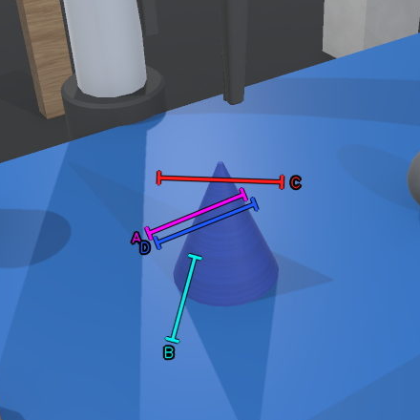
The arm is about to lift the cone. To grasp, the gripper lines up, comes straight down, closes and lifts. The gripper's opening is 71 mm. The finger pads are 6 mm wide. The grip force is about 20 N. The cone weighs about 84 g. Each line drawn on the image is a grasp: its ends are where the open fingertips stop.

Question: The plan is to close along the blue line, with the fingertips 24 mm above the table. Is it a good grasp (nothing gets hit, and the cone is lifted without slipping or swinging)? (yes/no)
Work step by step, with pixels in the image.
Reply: Open fingertips: (157, 242) and (254, 204)
Way in: clear.
The fingers overlap it by 12 mm from their tips.
They only catch its edge, so the first finger pushes it aside.
Answer: no
